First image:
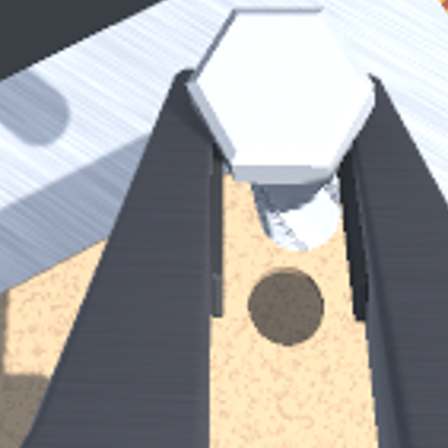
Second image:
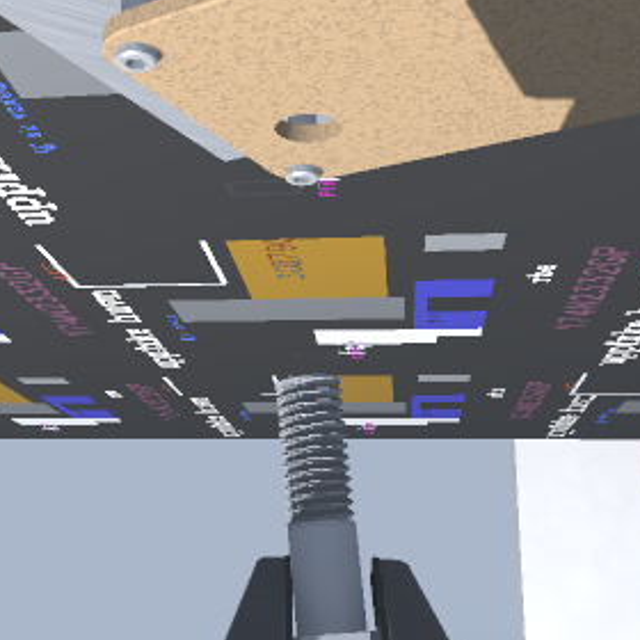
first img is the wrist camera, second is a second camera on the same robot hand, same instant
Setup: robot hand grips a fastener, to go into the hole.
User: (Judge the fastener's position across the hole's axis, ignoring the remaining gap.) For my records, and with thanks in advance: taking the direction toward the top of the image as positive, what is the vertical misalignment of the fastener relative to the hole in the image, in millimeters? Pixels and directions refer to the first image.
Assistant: +1.4 mm
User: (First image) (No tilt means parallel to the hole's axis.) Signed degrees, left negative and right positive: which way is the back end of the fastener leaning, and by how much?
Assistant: -6°
